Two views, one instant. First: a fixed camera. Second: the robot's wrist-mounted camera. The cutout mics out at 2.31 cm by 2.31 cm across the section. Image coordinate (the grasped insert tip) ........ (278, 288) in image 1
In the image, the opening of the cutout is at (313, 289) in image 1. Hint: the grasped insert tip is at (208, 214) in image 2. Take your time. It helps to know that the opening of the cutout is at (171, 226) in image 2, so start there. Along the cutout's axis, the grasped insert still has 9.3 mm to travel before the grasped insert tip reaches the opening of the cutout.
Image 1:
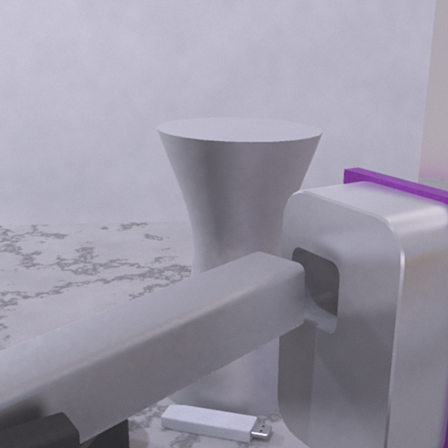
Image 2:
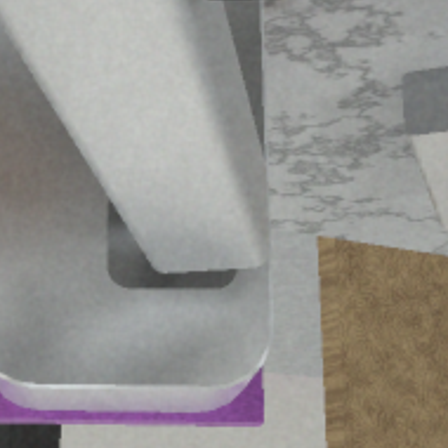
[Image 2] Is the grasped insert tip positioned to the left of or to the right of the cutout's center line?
right

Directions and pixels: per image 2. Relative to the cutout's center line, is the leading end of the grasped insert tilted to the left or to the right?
right

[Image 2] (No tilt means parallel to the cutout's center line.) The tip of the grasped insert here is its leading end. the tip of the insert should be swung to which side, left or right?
left

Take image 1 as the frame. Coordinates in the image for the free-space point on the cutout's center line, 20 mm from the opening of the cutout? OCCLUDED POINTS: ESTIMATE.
(260, 303)

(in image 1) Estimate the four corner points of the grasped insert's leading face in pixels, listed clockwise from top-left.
(253, 249), (305, 264), (304, 327), (254, 309)

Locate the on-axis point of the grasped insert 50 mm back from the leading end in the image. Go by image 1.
(149, 347)

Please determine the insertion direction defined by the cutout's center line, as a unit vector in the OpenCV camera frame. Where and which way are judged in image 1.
[0.80, -0.18, 0.57]

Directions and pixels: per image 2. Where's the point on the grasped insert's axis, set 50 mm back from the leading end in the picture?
(154, 88)

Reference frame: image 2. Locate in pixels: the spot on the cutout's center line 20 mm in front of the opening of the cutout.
(180, 190)

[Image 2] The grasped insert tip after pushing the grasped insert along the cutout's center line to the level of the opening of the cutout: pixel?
(202, 230)

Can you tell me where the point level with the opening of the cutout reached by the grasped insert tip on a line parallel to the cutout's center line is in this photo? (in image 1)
(302, 282)

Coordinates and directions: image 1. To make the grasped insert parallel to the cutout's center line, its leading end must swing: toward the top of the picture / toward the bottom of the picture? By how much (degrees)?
down, 8 deg
